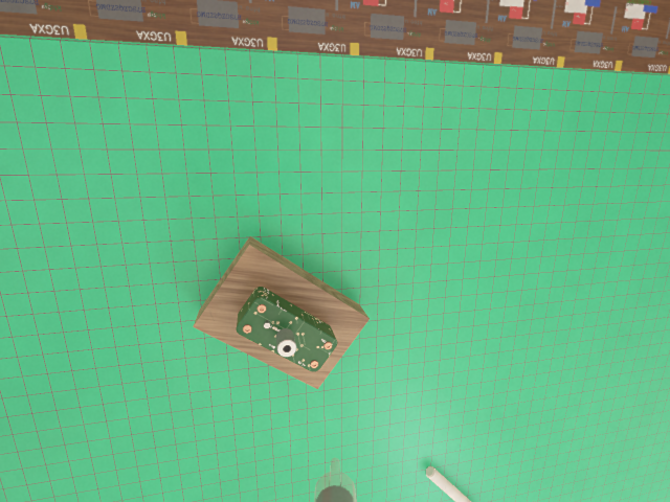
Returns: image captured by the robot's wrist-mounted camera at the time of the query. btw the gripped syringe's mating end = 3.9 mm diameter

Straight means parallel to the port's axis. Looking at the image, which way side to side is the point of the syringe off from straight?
Right
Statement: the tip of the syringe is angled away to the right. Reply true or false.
true
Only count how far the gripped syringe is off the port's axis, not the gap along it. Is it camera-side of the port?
No.
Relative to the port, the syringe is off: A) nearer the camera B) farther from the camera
B
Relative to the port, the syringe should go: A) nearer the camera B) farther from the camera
A
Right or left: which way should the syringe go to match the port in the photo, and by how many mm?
Left, 10 mm
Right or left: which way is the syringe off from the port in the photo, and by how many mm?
Right, 10 mm
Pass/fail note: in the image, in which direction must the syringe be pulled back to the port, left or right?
Left
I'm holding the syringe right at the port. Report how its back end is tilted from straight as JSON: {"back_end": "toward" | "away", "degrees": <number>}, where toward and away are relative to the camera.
{"back_end": "toward", "degrees": 17}
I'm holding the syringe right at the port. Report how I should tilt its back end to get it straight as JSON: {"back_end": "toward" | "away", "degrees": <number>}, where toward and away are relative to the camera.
{"back_end": "away", "degrees": 17}
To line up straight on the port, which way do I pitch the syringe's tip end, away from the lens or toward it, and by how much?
Toward the lens, 17°
